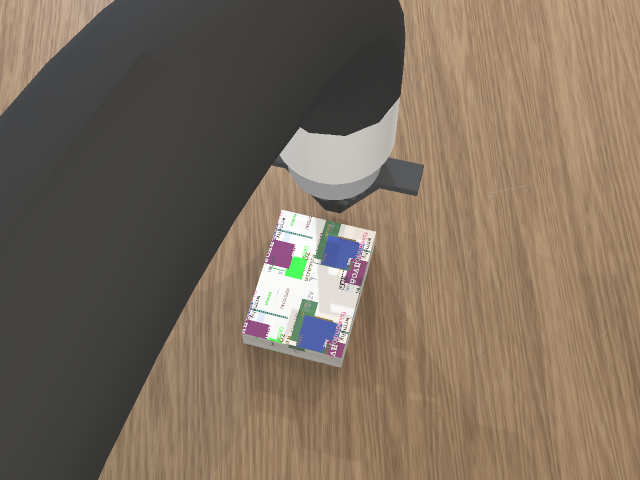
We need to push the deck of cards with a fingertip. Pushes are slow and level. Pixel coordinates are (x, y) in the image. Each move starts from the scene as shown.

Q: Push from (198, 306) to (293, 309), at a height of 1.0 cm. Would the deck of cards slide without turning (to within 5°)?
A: No.

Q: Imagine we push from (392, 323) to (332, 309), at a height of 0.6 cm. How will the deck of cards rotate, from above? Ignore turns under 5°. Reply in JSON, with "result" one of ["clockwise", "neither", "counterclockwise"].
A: {"result": "clockwise"}

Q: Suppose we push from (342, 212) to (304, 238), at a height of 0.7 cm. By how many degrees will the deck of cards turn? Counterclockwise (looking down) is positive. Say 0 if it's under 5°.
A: 10

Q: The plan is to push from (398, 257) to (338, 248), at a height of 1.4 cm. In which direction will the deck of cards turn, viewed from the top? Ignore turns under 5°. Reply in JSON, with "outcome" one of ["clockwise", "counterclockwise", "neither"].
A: {"outcome": "counterclockwise"}

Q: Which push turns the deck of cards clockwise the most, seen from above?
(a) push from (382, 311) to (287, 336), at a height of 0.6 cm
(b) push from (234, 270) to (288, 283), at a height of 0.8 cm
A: (a)

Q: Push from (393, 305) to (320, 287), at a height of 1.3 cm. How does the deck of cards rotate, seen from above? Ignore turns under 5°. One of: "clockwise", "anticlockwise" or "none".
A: none

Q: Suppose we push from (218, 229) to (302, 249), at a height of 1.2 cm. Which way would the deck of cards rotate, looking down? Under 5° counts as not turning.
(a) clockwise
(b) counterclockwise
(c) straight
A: a

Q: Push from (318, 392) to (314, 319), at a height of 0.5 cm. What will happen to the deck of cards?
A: It slides along with almost no turn.

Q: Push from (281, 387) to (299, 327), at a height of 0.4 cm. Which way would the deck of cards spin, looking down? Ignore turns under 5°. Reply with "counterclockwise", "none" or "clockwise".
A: none

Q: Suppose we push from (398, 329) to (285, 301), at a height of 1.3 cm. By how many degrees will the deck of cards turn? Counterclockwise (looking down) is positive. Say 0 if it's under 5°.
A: -37
